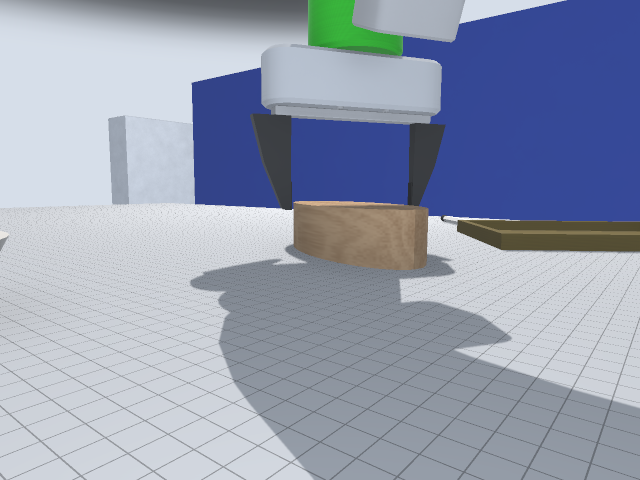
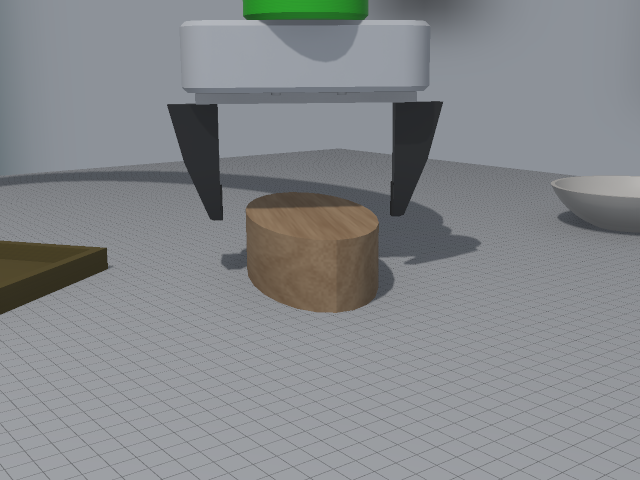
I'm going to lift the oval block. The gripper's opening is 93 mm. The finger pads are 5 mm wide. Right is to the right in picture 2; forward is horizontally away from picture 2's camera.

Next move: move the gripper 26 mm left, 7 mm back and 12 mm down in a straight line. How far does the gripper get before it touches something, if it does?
About 13 mm
